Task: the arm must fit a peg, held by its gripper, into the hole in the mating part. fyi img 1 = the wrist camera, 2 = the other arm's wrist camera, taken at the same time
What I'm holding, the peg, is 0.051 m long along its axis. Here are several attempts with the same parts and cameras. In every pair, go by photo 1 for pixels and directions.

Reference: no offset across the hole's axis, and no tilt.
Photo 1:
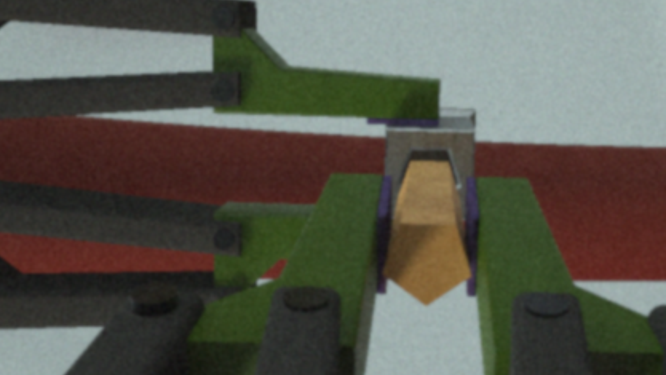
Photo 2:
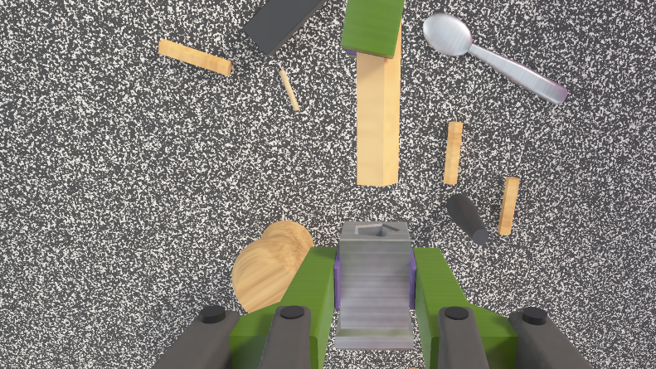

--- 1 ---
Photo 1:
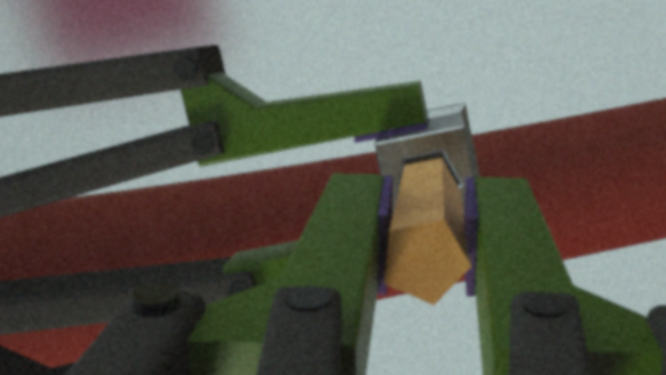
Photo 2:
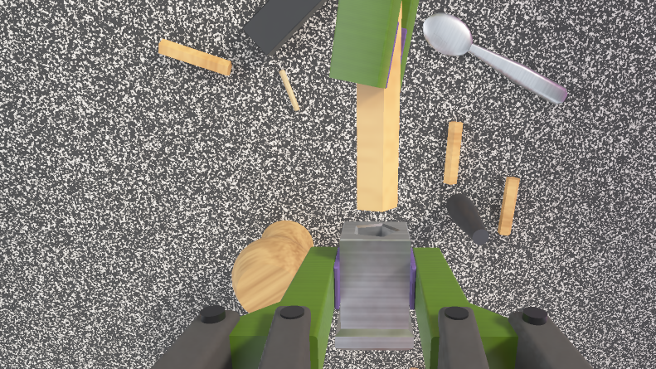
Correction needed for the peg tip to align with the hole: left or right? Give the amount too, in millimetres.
0.0 mm
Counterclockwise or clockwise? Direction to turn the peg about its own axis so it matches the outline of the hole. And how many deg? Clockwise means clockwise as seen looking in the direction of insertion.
0°
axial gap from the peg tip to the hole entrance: 6.6 mm

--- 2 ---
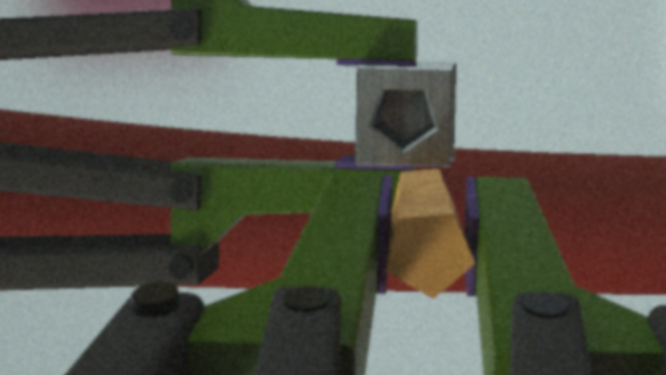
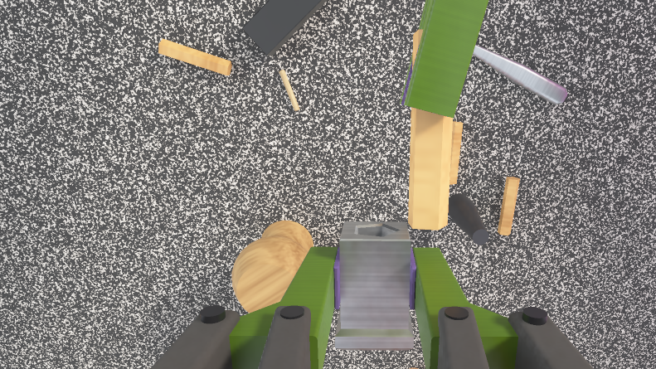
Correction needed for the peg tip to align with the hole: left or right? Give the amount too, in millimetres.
left, 3.5 mm
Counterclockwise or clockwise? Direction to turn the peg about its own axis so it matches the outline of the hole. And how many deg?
clockwise, 6°
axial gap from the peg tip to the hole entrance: 0.3 mm

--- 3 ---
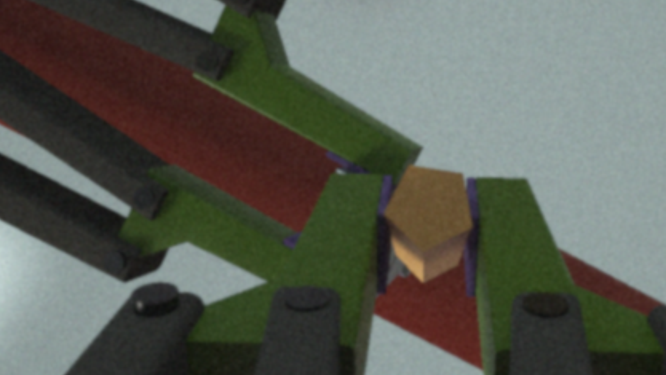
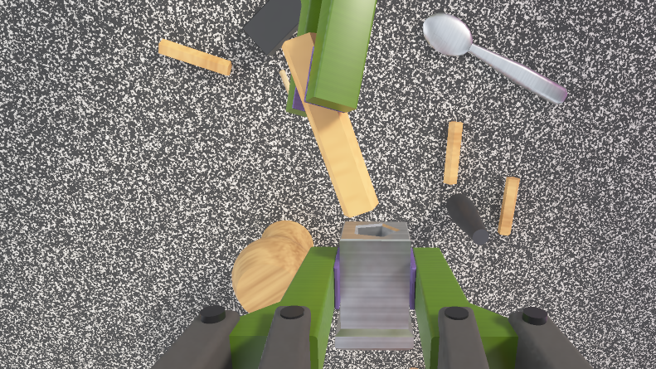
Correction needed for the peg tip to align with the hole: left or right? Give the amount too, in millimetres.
left, 14.4 mm
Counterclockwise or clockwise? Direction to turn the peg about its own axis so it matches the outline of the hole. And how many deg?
clockwise, 19°
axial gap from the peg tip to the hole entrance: 2.1 mm

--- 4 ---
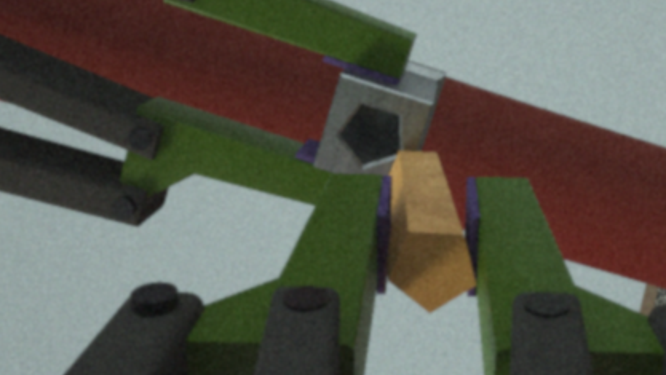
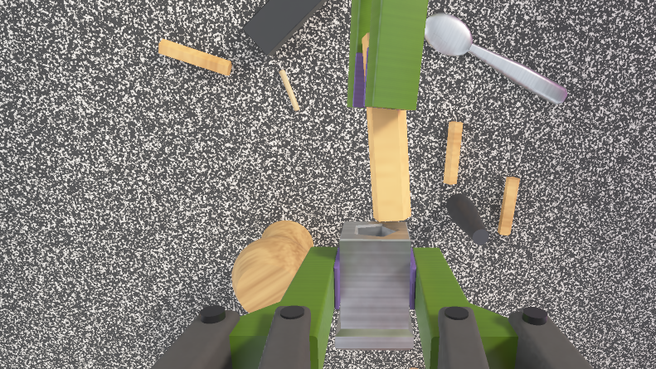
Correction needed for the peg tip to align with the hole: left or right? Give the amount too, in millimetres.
left, 10.1 mm
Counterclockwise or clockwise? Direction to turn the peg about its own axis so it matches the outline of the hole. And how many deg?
clockwise, 13°
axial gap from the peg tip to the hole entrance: 0.7 mm

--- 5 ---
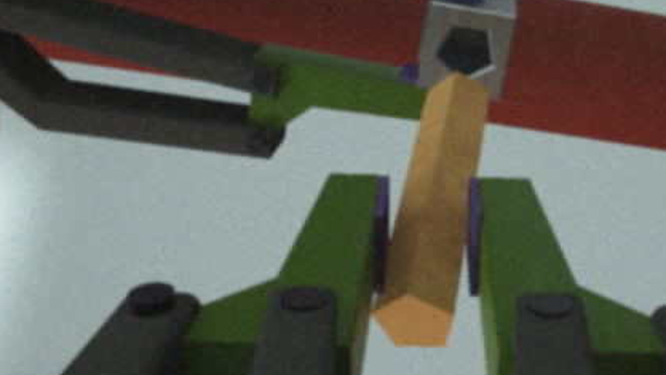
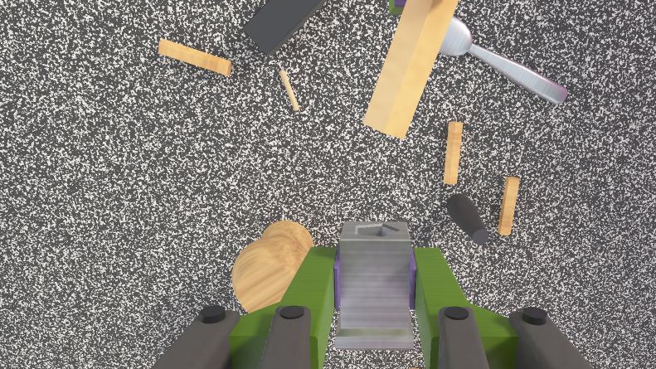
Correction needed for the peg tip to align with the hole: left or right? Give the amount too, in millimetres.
right, 0.3 mm
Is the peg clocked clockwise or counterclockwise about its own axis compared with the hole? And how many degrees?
clockwise, 20°
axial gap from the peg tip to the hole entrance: 27.1 mm
